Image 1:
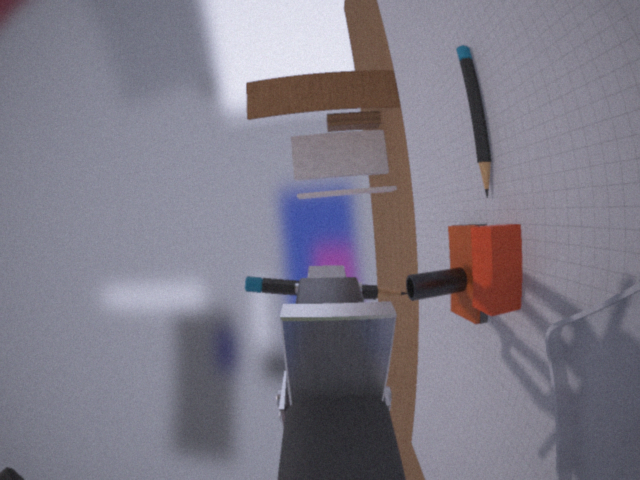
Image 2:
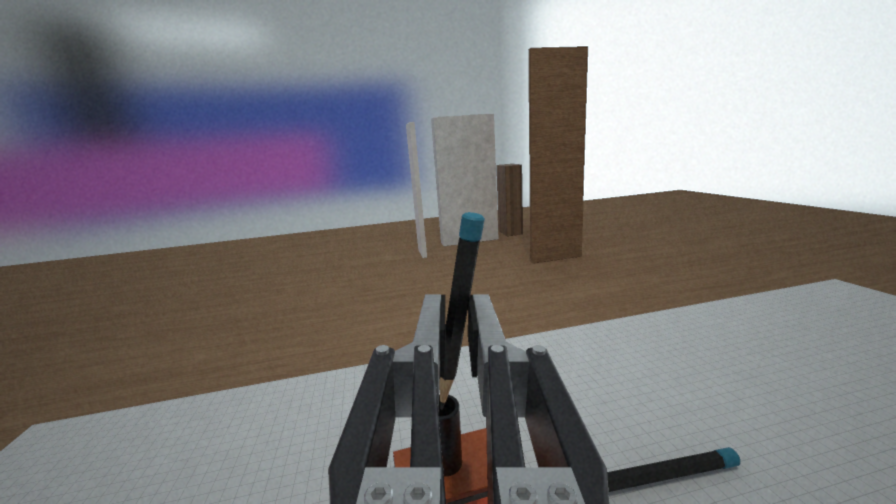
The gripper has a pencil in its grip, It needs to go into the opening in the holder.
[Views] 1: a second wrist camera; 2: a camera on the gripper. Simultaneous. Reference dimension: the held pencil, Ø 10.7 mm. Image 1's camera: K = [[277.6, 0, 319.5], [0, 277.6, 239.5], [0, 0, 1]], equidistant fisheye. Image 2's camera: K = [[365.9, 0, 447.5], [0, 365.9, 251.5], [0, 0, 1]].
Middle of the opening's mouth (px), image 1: (410, 287)
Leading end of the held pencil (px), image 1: (407, 293)
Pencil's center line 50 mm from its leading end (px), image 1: (341, 290)
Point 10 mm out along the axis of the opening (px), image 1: (398, 289)
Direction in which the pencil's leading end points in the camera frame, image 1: [0.99, 0.09, 0.12]
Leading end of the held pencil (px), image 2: (441, 408)
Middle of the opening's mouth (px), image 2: (442, 405)
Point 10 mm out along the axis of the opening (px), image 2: (441, 392)
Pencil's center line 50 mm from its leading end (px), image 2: (453, 335)
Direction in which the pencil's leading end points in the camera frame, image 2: [-0.13, 0.92, 0.36]
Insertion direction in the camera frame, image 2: [0.05, 0.93, 0.37]
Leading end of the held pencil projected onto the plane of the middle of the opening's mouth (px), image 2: (442, 416)
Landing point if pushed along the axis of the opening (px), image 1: (414, 292)
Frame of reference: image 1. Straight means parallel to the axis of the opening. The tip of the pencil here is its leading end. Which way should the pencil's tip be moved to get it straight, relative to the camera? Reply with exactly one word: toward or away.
toward
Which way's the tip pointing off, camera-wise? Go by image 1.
Away from the camera.
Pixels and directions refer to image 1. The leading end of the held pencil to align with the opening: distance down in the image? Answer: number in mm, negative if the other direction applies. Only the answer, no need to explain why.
-4
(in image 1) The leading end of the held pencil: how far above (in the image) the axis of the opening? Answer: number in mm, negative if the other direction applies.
-4
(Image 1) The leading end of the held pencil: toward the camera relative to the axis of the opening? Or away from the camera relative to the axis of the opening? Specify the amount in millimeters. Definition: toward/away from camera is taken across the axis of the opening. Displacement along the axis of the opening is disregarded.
Toward, 7 mm
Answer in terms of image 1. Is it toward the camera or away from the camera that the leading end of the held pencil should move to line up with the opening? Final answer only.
Away
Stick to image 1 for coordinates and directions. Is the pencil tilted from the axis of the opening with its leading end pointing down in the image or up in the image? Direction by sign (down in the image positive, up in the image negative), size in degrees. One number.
+9
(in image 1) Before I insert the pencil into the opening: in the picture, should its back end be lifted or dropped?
Dropped
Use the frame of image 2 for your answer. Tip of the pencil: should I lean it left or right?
Right.
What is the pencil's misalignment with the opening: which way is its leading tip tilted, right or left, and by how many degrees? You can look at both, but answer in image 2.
Left, 11 degrees
